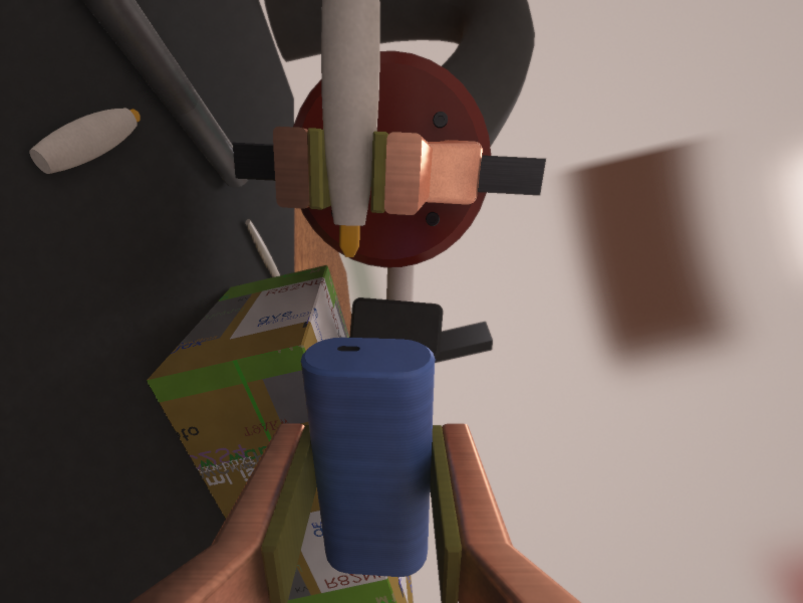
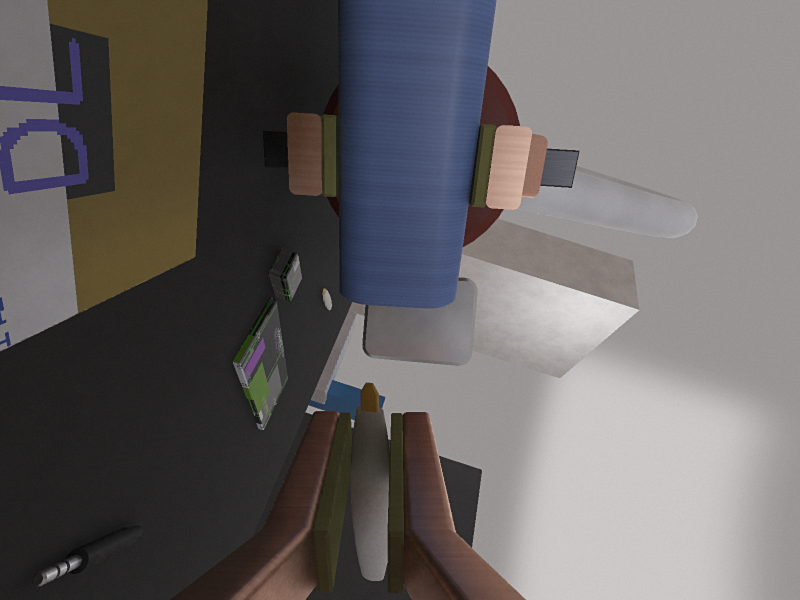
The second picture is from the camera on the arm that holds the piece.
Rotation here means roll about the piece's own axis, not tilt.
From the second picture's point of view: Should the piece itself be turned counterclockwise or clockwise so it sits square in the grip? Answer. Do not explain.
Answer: counterclockwise
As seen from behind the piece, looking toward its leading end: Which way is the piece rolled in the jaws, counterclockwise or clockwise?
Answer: counterclockwise
